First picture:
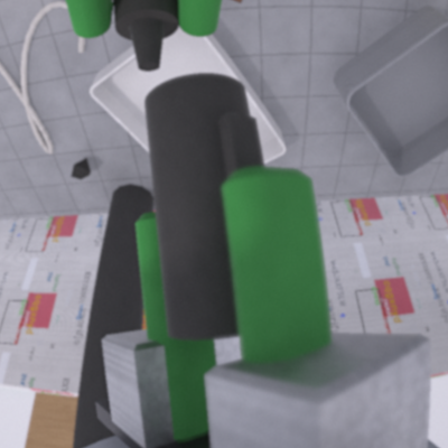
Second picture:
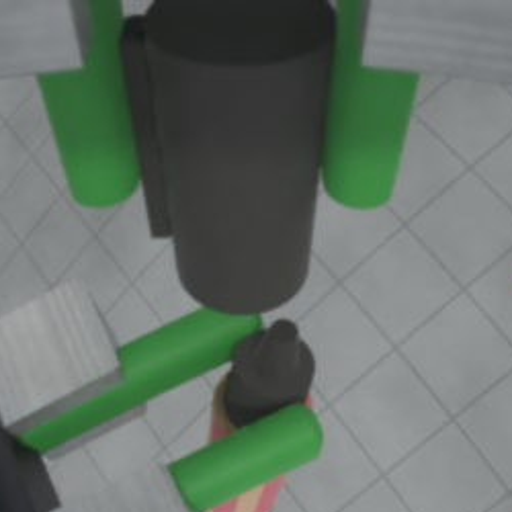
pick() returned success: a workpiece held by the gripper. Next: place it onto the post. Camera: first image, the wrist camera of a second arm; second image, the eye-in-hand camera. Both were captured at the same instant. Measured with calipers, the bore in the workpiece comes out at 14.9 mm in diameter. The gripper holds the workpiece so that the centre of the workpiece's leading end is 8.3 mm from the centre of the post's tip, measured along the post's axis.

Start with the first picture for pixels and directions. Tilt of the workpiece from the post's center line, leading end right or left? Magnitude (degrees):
left, 3.1°
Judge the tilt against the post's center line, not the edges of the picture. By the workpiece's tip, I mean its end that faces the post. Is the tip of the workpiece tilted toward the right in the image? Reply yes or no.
no
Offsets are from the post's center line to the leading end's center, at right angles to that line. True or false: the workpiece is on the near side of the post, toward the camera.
True
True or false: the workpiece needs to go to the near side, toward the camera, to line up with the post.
False
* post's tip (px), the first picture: x=149, y=67
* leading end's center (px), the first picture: x=195, y=97
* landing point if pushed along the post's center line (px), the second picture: x=237, y=297
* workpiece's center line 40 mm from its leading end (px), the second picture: x=240, y=16
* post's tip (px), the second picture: x=284, y=330
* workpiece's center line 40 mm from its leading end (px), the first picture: x=223, y=327
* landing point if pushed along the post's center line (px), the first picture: x=191, y=56
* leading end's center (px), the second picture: x=242, y=263
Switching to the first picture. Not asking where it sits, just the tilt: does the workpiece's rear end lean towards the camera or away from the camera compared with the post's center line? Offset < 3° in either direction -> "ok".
towards
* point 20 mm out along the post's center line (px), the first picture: x=154, y=167
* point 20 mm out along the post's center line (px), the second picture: x=309, y=244
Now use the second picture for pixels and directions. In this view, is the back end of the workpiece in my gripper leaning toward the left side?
Yes
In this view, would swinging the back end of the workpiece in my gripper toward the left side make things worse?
Yes
